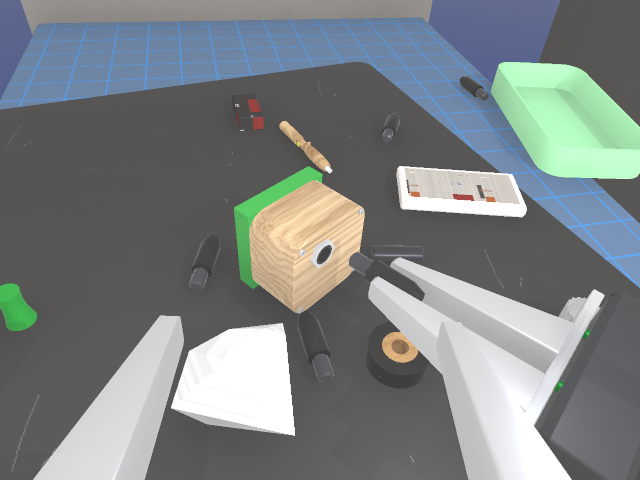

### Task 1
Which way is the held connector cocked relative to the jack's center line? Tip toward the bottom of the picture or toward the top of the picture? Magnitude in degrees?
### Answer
Down, 1 degree

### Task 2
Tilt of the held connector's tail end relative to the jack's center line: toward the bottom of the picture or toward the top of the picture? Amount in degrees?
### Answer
Up, 1 degree

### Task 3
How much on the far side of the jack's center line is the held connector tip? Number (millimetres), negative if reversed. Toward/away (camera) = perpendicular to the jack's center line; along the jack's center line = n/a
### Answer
-4
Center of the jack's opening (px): (324, 254)
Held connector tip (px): (352, 258)
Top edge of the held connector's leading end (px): (355, 253)
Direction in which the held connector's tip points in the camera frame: [-0.75, -0.46, 0.47]
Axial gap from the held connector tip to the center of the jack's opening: 18 mm
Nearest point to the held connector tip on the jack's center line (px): (347, 270)
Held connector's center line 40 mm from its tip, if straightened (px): (412, 297)
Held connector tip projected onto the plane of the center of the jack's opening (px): (328, 242)
